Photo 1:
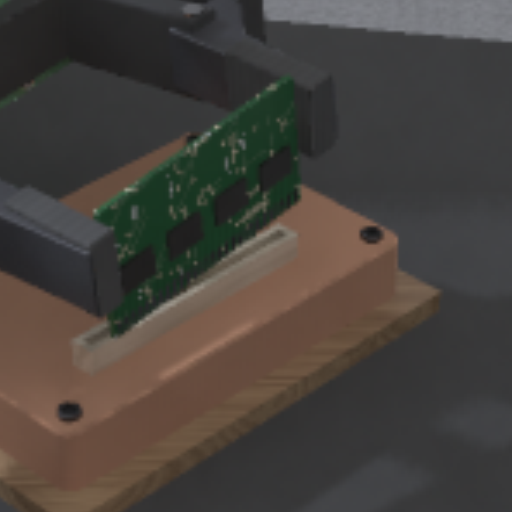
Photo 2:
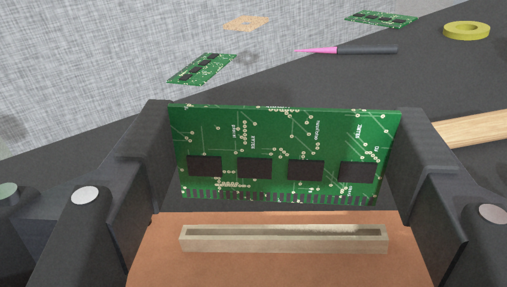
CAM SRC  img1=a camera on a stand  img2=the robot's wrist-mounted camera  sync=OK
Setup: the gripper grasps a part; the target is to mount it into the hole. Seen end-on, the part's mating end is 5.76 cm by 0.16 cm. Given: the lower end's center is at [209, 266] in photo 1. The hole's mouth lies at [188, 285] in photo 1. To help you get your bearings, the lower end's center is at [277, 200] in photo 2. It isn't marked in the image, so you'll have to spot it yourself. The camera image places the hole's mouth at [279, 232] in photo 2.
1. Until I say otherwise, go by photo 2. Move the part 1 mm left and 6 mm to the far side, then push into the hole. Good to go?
No. That move goes the wrong way. Swing the part's top 7° left, pivoting on its lower end. Turn it 2° clockwise, as seen from its top. Move the part 1 mm left and 6 mm to the near side. Then slide it straight in.
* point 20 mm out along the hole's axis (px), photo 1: [189, 205]
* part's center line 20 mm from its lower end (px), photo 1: [201, 190]
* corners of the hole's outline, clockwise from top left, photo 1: [83, 340], [279, 229], [287, 233], [91, 345]
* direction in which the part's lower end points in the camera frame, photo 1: [0.08, 0.78, 0.62]
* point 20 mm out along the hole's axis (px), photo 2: [273, 182]
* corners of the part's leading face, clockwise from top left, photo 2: [186, 194], [370, 202], [371, 206], [185, 198]
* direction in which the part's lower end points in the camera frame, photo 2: [0.00, 0.81, 0.59]
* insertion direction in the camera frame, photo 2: [0.12, 0.81, 0.57]
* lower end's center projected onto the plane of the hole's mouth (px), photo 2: [279, 217]
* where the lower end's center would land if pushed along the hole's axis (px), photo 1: [209, 296]
